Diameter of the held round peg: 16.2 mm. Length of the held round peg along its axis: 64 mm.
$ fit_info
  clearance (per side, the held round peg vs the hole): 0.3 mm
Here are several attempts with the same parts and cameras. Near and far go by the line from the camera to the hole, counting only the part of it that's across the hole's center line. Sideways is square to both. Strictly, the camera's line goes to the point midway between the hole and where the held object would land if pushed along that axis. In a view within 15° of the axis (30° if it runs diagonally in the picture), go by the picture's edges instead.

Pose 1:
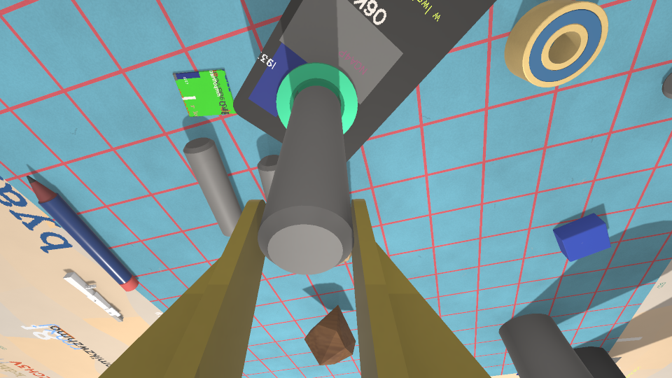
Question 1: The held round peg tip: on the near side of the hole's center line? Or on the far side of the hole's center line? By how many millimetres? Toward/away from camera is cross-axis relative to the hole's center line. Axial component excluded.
0 mm
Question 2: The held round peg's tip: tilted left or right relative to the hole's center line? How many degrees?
0°
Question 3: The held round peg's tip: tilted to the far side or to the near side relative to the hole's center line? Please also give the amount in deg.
0°
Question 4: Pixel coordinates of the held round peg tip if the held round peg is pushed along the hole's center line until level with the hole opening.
x=317, y=106
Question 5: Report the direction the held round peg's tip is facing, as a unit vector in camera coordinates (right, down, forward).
[-0.02, -0.60, 0.80]
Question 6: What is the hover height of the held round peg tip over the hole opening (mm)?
1 mm

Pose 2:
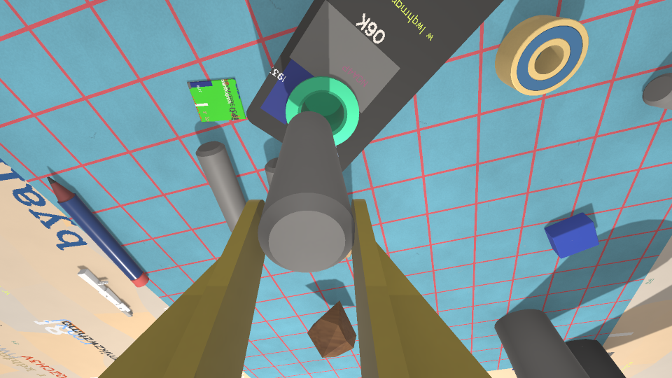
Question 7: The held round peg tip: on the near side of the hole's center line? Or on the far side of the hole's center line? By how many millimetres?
far side, 3 mm
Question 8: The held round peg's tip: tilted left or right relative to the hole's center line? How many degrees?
left, 2°
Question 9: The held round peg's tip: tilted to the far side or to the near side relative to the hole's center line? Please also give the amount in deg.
far side, 10°
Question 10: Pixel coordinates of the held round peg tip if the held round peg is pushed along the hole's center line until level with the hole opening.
x=310, y=121
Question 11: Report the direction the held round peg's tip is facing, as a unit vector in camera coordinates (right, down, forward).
[-0.07, -0.45, 0.89]
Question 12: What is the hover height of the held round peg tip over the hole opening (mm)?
10 mm

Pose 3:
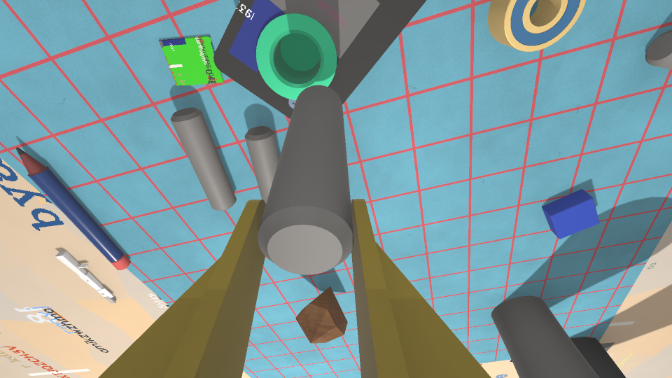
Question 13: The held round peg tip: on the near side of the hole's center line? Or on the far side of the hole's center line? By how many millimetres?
far side, 10 mm
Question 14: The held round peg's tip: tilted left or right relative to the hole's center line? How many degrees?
right, 1°
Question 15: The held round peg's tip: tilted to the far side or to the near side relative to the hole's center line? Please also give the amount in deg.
0°
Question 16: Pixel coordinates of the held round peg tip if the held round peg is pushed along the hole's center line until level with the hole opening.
x=319, y=95
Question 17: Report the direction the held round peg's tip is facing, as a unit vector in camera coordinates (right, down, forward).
[0.00, -0.60, 0.80]
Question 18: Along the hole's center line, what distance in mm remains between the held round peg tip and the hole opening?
Hard to tell when looking along the axis: about 5 to 17 mm. A look from the side would settle it.

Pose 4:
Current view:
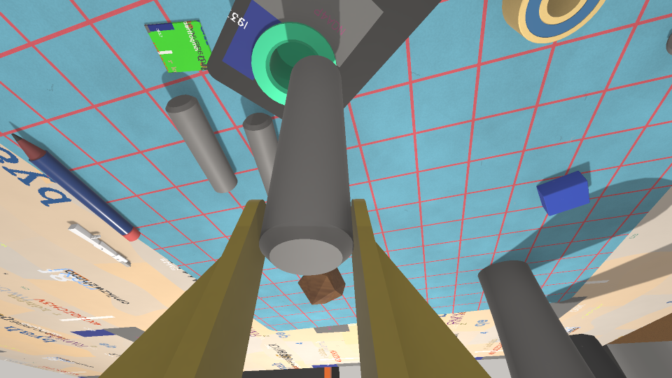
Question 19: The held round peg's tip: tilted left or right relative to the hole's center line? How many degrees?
0°
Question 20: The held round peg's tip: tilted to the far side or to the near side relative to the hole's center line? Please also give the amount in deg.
0°
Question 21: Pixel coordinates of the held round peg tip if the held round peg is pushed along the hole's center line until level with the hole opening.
x=316, y=69
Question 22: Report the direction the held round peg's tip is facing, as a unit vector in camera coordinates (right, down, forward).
[-0.01, -0.74, 0.68]
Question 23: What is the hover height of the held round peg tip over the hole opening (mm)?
6 mm

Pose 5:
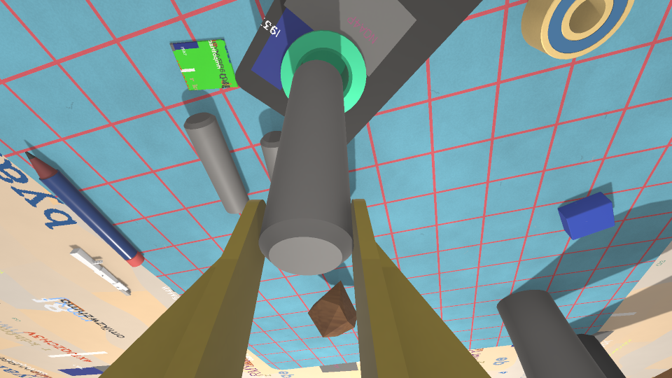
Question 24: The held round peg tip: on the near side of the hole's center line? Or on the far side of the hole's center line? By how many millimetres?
far side, 1 mm
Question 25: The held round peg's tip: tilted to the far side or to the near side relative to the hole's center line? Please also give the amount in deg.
near side, 5°
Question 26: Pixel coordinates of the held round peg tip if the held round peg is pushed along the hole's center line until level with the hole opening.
x=317, y=80
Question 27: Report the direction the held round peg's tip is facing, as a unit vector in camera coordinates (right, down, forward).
[-0.01, -0.72, 0.70]
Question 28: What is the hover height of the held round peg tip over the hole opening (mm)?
3 mm

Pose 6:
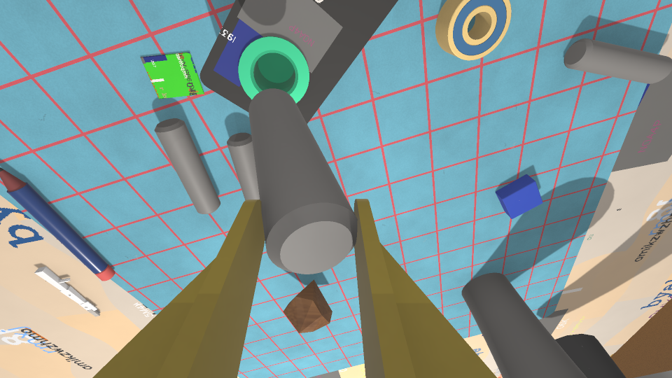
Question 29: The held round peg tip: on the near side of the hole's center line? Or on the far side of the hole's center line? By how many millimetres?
far side, 4 mm
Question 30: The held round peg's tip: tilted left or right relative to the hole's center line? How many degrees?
left, 9°
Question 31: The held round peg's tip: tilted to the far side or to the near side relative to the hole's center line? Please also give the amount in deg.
far side, 3°
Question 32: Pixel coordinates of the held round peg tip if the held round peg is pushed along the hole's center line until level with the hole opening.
x=276, y=87
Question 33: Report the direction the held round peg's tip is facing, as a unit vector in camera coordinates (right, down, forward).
[-0.28, -0.57, 0.78]
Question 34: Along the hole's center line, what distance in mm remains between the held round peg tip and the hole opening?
Hard to tell when looking along the axis: about 20 to 33 mm. A look from the side would settle it.

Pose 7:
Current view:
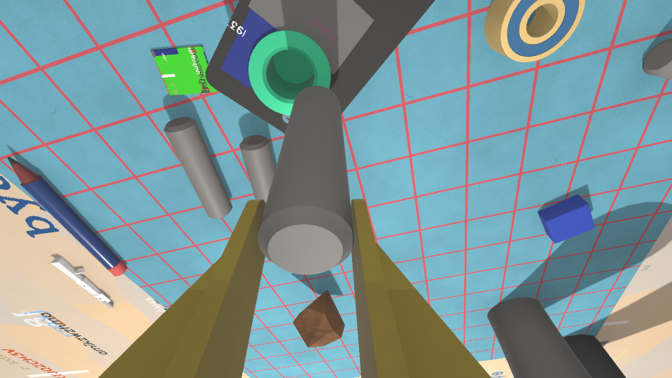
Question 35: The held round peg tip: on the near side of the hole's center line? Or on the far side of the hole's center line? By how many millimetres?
far side, 6 mm
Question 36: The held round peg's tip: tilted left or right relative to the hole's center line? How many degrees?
right, 1°
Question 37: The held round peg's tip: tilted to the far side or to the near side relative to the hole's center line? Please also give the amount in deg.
far side, 1°
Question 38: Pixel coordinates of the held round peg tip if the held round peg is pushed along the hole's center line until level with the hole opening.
x=317, y=100
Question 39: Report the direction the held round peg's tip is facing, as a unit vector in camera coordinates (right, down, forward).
[-0.02, -0.60, 0.80]
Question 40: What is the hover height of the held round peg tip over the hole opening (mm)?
7 mm

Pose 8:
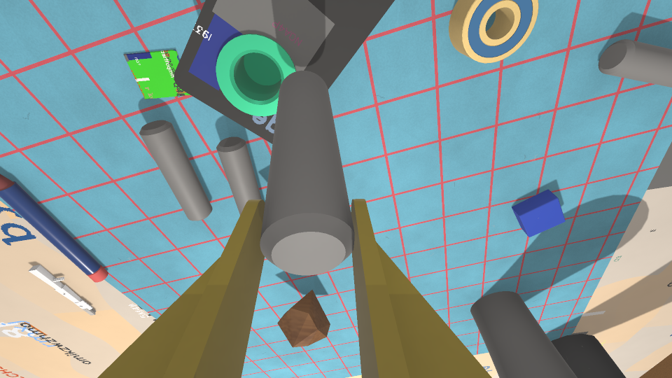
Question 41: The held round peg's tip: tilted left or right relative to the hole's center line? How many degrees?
left, 3°
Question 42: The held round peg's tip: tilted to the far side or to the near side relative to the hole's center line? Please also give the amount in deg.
near side, 4°
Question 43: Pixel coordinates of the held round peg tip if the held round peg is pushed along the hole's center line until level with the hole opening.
x=304, y=82
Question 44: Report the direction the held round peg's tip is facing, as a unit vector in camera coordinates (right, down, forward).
[-0.09, -0.67, 0.74]
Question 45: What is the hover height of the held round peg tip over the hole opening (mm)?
11 mm
